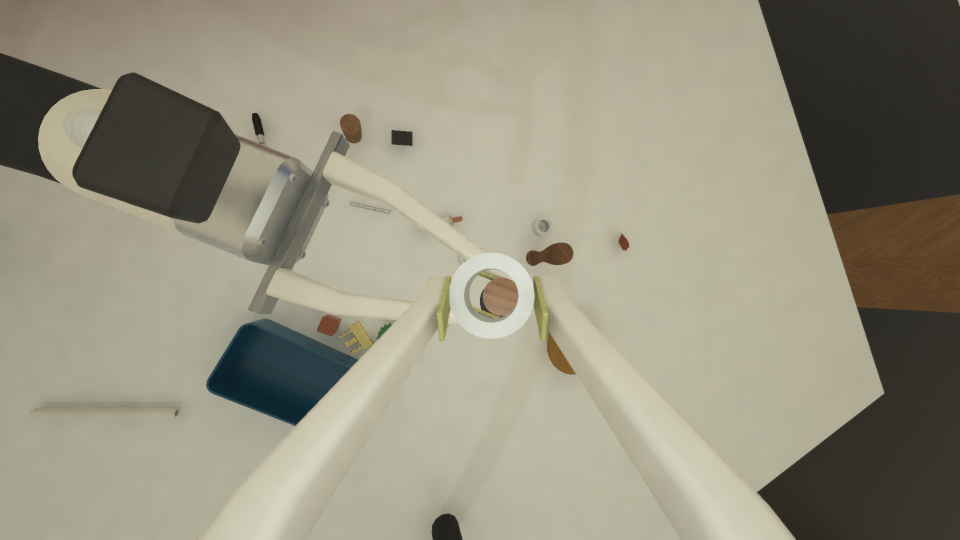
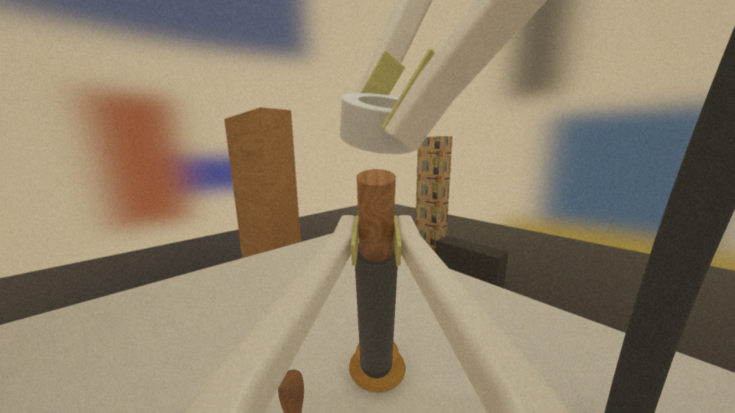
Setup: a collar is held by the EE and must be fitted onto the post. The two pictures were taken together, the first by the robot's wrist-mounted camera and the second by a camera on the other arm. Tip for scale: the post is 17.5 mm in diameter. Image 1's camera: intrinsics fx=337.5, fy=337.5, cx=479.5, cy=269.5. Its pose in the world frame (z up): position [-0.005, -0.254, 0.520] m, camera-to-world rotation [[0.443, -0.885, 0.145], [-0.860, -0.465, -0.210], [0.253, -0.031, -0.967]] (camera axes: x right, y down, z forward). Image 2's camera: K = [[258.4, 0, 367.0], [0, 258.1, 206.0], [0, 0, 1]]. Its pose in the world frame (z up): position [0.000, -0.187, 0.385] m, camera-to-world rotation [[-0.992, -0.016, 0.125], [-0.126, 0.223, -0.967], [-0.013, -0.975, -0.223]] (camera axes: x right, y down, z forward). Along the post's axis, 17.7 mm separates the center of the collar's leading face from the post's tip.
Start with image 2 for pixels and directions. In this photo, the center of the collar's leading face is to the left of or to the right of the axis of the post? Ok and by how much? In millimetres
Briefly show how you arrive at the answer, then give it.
Leading end at (379, 139), post at (376, 176)
Gap along the axis ≈ 17.7 mm
Pushed straight on, it lands at (379, 180)
Its miss has a component of 3.3 px to the right
Scale that way ≈ 2.3 px/mm
Offset = 3.3 / 2.3 = 1.4 mm
Answer: Right, 1.4 mm
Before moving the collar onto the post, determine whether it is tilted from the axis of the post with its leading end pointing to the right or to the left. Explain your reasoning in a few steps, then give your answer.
Leading end at (379, 139)
10 mm back along its center line: (383, 113)
If it were straight, that would be at (379, 112)
The difference has a component of 3.6 px to the right
At about 2.67 px/mm, that's 3.6 / 2.67 = 1.3 mm
Its rear end leans asin(1.3 / 10) = 7° that way, so its leading end points to the left
Answer: Left
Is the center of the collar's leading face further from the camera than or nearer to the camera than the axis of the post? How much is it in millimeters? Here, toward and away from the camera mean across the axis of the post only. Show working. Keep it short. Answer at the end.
Leading end at (379, 139), post at (376, 176)
Gap along the axis ≈ 17.7 mm
Pushed straight on, it lands at (379, 180)
Its miss has a component of 3.3 px nearer to the camera
Scale that way ≈ 0.96 px/mm
Offset = 3.3 / 0.96 = 3.4 mm
Answer: Nearer, 3.4 mm
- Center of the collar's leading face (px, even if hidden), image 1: (493, 293)
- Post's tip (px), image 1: (501, 296)
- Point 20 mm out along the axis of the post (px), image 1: (502, 293)
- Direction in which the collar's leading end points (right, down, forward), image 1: [0.11, 0.03, 0.99]
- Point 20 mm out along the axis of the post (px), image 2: (376, 131)
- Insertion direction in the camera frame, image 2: [0.02, 0.86, 0.51]
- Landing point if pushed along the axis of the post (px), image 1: (493, 296)
